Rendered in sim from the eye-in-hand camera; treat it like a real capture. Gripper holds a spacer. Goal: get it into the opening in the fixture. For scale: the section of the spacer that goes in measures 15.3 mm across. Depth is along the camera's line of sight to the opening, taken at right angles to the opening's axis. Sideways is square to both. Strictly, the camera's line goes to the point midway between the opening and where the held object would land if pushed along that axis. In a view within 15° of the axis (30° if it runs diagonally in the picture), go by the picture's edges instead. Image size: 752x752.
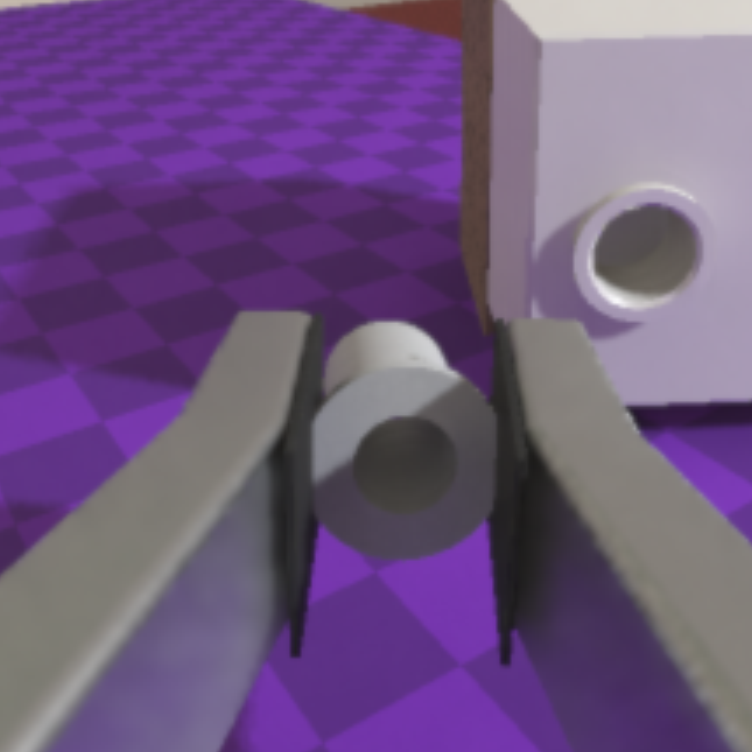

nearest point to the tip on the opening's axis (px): (710, 349)
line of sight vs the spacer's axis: 20.7°
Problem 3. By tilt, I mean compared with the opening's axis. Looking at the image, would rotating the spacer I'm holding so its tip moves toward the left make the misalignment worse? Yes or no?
Yes
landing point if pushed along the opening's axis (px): (378, 282)
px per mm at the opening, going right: 6.7
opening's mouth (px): (645, 257)
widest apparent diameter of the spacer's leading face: 123 px
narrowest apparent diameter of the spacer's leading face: 116 px
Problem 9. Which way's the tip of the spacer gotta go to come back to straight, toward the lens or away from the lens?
Toward
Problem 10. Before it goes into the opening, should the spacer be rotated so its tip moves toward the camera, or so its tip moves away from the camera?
It should be rotated so its tip moves toward the camera.
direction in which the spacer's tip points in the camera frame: [-0.08, -0.18, 0.98]
